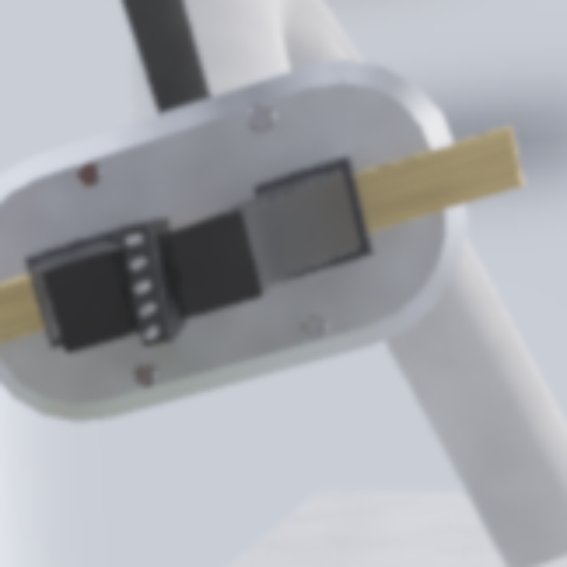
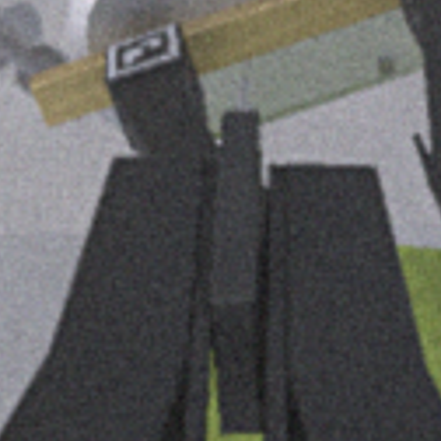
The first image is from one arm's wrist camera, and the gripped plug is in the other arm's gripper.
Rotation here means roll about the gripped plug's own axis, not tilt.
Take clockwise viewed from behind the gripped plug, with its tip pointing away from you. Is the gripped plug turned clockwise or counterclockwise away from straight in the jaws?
counterclockwise
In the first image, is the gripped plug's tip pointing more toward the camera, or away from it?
toward
